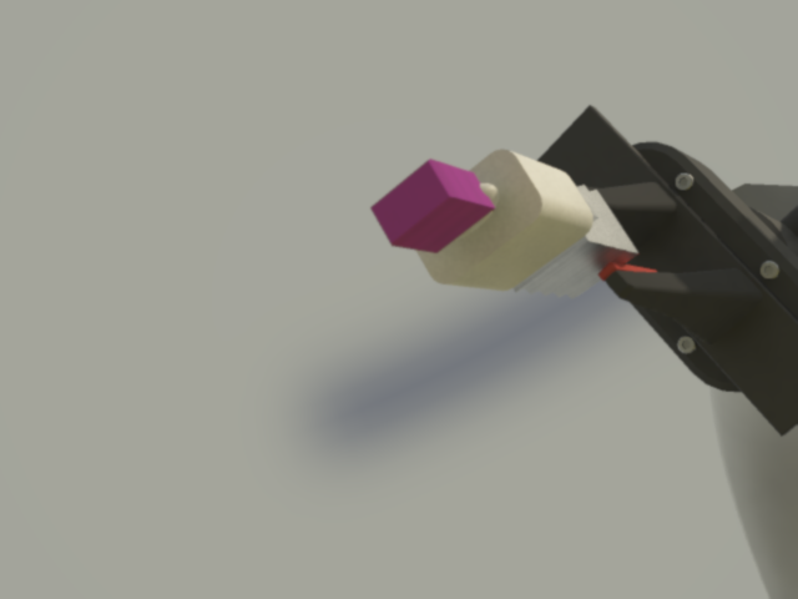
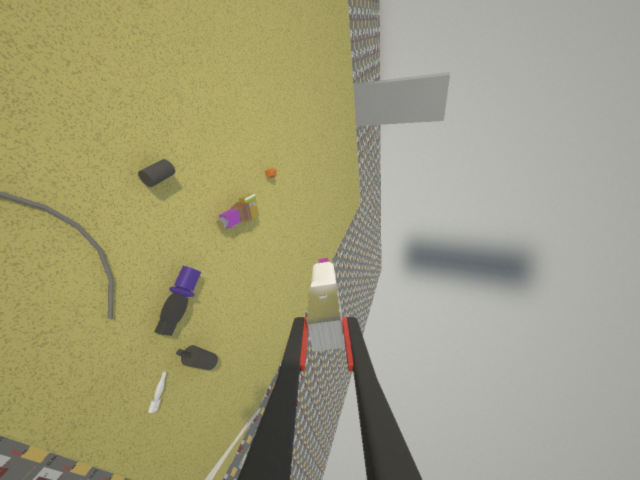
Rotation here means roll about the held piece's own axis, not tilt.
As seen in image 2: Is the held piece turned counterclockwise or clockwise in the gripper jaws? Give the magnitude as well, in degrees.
9° counterclockwise

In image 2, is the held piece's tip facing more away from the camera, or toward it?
Away
